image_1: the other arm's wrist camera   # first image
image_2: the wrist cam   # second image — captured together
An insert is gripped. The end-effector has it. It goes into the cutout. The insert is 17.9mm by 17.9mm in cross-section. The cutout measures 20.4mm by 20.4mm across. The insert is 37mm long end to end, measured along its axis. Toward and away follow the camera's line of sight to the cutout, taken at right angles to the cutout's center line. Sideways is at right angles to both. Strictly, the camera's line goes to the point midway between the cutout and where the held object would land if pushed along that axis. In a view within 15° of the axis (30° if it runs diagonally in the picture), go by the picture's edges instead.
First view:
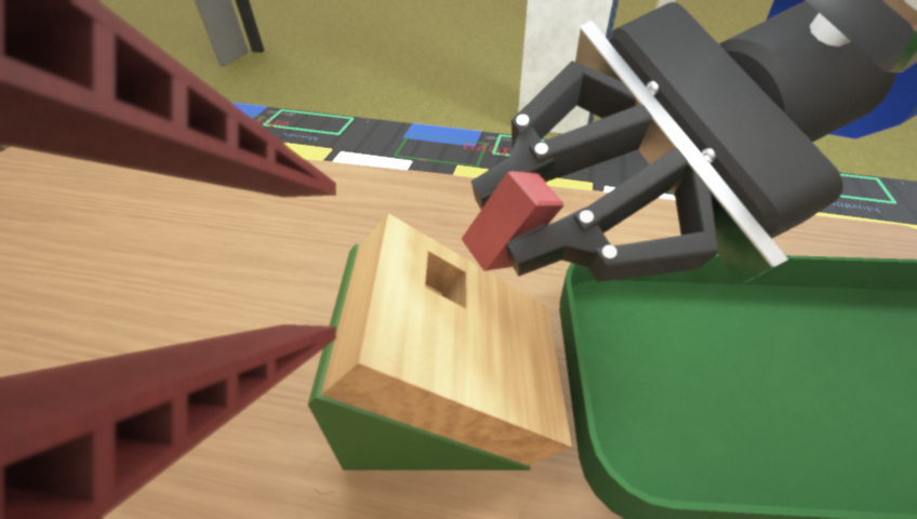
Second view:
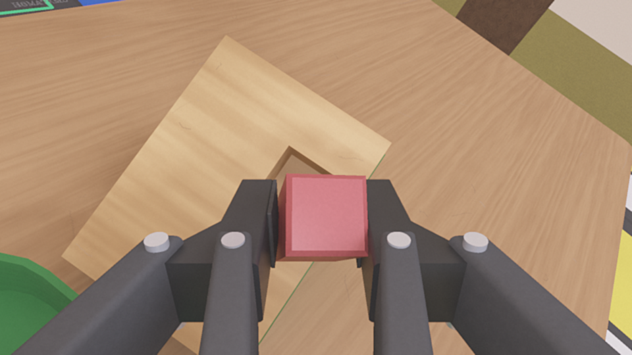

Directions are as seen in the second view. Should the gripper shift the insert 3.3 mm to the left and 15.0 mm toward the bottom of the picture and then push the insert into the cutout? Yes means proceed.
No. That move goes the wrong way. Swing the insert's back end 9° to the left and 6° toward the bottom of the picture, pivoting on its leading end. Roll it 34° clockwise, as seen from its back end. Shift the insert 3.3 mm to the left and 15.0 mm toward the top of the picture. Then slide it straight in.
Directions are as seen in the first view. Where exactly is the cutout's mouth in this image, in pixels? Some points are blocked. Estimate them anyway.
[446, 279]
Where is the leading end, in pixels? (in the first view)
[485, 254]
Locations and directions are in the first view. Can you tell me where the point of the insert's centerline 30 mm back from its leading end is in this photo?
[526, 201]
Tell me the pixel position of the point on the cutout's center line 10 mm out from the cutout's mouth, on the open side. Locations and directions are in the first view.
[462, 265]
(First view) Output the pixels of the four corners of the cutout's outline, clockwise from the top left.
[427, 250], [466, 272], [466, 309], [424, 287]
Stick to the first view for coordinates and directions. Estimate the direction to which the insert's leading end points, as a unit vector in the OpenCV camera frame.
[-0.49, 0.67, 0.56]
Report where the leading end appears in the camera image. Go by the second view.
[305, 231]
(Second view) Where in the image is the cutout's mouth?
[296, 186]
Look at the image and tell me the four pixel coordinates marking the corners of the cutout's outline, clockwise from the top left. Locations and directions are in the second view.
[288, 145], [338, 178], [304, 228], [254, 194]
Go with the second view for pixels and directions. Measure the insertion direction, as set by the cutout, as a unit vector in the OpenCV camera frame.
[0.00, 0.13, 0.99]
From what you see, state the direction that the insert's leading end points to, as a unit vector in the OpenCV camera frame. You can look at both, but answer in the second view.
[-0.15, 0.23, 0.96]
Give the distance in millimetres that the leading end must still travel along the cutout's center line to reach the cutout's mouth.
12.5 mm
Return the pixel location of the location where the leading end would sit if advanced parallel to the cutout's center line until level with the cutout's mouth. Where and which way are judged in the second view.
[306, 231]
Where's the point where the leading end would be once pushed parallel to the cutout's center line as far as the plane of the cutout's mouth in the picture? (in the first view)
[466, 271]
